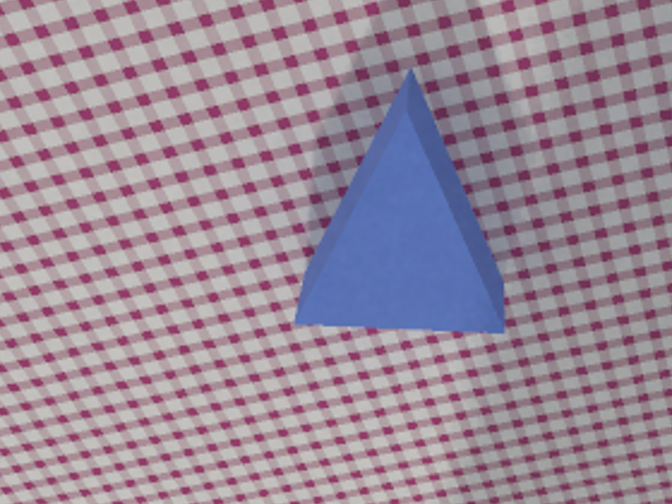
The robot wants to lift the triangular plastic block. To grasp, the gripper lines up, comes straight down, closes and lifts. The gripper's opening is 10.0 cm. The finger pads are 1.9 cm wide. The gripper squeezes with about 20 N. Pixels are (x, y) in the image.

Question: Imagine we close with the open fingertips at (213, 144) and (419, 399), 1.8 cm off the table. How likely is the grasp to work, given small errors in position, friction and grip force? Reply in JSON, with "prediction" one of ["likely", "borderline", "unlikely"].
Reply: {"prediction": "borderline"}
